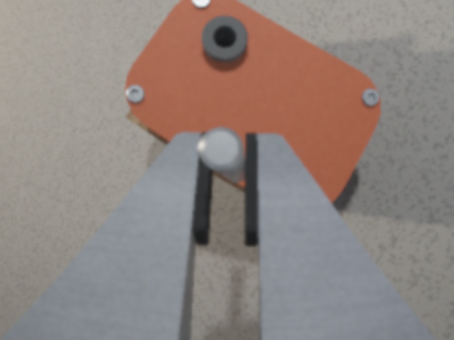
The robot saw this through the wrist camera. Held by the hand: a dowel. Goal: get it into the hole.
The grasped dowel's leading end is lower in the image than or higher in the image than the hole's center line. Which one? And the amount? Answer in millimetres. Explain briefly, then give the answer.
Tip at (236, 173), hole at (224, 36)
Gap along the axis ≈ 7.4 mm
Pushed straight in, it lands at (235, 172)
Its miss has a component of 136.5 px down in the image
Scale that way ≈ 3.83 px/mm
Offset = 136.5 / 3.83 = 35.6 mm
Answer: 35.6 mm lower
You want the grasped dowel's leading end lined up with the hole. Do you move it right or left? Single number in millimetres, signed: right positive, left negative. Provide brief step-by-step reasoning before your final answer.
Tip at (236, 173), hole at (224, 36)
Gap along the axis ≈ 7.4 mm
Pushed straight in, it lands at (235, 172)
Its miss has a component of 12.2 px right
Scale that way ≈ 3.95 px/mm
Offset = 12.2 / 3.95 = 3.1 mm
Answer: -3.1
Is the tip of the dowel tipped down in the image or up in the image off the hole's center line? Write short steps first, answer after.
Tip at (236, 173)
50 mm back along its center line: (227, 158)
If it were straight, that would be at (250, 184)
The difference has a component of 26.2 px up in the image
At about 7.39 px/mm, that's 26.2 / 7.39 = 3.5 mm
Its rear end leans asin(3.5 / 50) = 4° that way, so its tip points down in the image
Answer: down
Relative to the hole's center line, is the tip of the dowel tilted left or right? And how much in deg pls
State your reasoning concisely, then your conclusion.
Tip at (236, 173)
50 mm back along its center line: (227, 158)
If it were straight, that would be at (250, 184)
The difference has a component of 23.7 px left
At about 7.74 px/mm, that's 23.7 / 7.74 = 3.1 mm
Its rear end leans asin(3.1 / 50) = 4° that way, so its tip points right
Answer: 4° right
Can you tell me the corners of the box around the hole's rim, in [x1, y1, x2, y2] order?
[213, 26, 235, 47]
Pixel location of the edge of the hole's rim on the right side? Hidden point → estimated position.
(236, 37)
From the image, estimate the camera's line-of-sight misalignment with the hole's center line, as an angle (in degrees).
15
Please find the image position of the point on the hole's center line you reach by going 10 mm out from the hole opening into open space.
(225, 26)
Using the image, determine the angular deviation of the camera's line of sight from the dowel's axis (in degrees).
3
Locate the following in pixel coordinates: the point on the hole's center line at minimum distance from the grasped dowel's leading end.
(225, 29)
